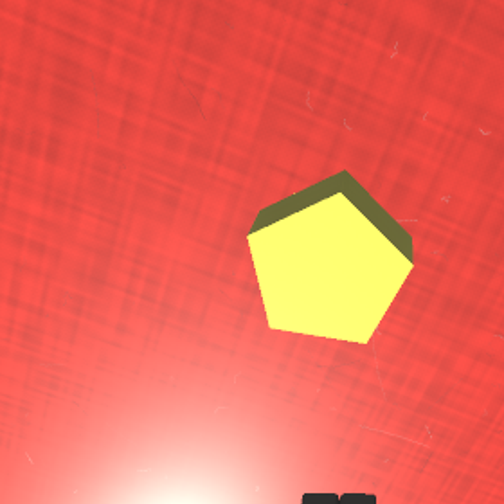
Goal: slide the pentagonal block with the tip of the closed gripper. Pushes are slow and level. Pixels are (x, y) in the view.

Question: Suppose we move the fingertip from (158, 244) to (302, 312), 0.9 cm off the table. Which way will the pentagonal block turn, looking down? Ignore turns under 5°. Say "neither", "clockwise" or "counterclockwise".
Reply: counterclockwise
